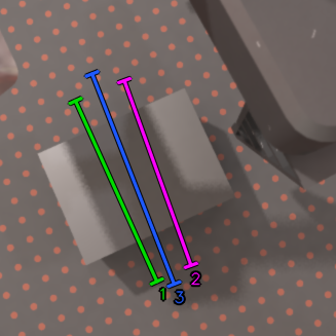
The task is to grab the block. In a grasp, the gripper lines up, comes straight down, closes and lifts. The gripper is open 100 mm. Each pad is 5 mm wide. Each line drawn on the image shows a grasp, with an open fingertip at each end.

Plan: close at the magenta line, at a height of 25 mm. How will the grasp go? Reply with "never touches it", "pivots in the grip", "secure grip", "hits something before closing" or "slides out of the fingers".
secure grip
